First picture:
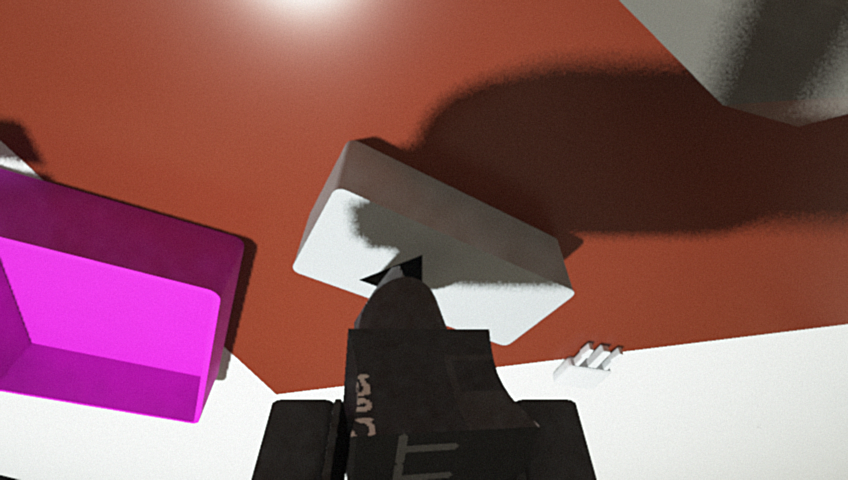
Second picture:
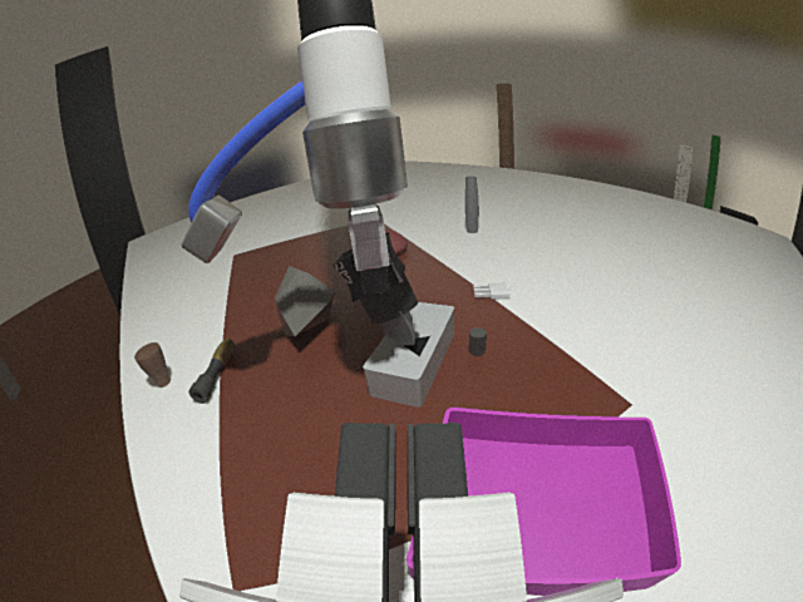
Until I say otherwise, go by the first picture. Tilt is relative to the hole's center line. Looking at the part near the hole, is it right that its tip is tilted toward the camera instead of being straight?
No
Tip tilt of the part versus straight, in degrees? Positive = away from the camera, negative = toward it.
+19°
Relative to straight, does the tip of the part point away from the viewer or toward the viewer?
away
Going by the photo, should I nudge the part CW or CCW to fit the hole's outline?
Nudge it 21° CW.
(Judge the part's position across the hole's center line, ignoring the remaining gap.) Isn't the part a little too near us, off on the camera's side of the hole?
Yes
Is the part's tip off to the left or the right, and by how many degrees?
The left, 9°
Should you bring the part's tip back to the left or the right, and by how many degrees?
The right, 9°
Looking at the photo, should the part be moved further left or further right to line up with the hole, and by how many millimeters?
Further right, 3.9 mm
